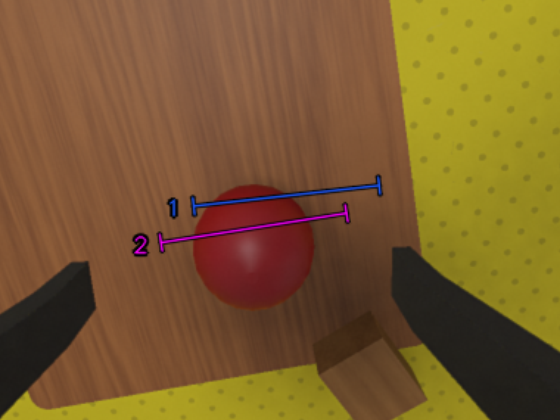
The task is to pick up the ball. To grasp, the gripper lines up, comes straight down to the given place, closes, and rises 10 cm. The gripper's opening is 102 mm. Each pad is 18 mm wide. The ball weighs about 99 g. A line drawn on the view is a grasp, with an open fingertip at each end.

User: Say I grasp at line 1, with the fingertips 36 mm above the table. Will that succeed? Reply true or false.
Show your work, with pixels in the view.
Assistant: Open fingertips: (193, 206) and (379, 185)
Way in: clear.
The fingers overlap it by 27 mm from their tips.
They only catch its edge, so the first finger pushes it aside.
Answer: false
